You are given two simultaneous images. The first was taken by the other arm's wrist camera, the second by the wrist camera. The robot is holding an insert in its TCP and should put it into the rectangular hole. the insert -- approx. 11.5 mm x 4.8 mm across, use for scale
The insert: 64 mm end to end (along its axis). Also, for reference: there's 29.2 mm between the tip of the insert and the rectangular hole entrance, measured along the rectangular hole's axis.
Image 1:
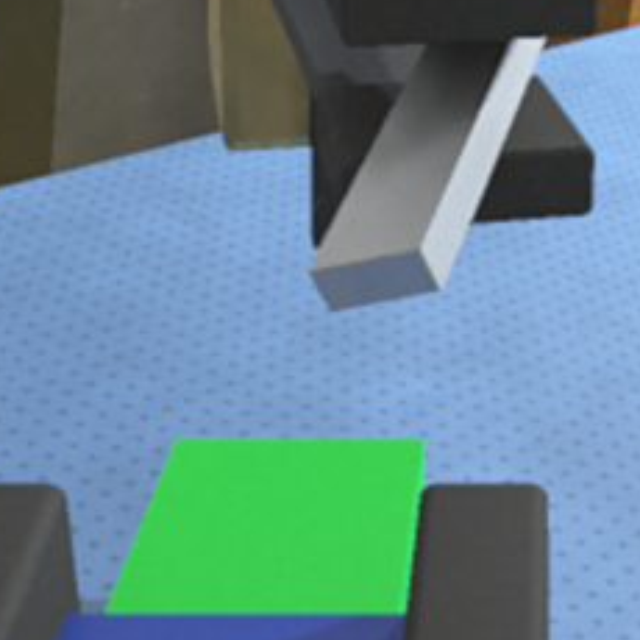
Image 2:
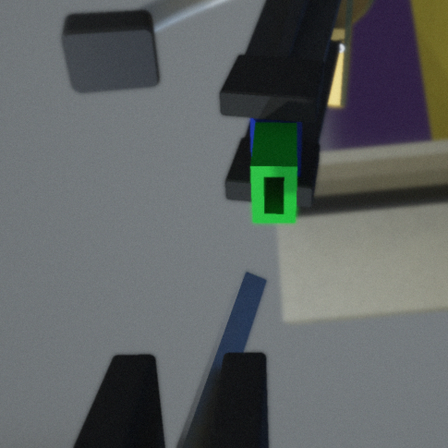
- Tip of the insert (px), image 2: (249, 287)
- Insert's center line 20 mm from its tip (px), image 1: (432, 155)

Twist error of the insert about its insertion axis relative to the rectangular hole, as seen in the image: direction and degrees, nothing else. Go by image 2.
clockwise 20°

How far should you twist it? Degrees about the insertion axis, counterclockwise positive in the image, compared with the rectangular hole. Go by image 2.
+20

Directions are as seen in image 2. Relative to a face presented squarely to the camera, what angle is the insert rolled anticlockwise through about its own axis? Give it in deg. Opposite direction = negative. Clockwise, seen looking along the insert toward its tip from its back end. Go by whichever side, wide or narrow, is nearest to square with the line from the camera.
-7
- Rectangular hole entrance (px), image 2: (274, 195)
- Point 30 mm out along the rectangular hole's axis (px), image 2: (270, 282)
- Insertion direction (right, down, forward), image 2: [-0.03, -0.57, 0.82]

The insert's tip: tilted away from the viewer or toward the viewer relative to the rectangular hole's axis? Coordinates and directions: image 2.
Toward

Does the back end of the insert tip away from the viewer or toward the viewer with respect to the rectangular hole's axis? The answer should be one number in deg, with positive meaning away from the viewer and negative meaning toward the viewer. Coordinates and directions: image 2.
13
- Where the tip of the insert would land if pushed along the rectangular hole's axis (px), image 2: (256, 202)
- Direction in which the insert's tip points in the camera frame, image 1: [-0.20, 0.46, -0.87]
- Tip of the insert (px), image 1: (373, 282)
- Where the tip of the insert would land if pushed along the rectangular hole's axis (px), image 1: (332, 453)
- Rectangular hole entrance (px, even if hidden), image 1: (302, 508)

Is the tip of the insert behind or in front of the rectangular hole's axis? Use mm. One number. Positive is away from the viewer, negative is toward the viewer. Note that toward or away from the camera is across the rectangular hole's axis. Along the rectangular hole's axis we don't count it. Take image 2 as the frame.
2.6

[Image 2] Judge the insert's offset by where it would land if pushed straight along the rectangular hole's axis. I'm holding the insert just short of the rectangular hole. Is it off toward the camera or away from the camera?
It's off away from the camera.
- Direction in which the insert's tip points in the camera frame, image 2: [0.21, -0.70, 0.68]

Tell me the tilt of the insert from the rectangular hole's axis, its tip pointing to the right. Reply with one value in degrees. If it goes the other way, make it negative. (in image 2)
13

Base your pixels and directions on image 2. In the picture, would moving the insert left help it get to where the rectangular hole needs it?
No

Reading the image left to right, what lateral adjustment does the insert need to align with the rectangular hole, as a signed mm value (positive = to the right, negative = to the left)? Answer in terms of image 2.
+4.3 mm
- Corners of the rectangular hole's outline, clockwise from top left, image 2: (263, 176), (284, 177), (283, 214), (264, 213)

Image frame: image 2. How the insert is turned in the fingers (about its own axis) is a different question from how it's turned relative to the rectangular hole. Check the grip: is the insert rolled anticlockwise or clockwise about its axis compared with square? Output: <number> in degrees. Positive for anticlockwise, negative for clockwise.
-20
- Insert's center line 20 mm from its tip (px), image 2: (218, 375)

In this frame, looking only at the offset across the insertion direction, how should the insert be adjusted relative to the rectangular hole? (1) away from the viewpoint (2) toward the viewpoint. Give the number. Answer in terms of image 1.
1

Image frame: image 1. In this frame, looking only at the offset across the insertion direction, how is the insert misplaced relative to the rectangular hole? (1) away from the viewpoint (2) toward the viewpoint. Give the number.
2

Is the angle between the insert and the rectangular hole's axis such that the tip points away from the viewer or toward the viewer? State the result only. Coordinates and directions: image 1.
Away
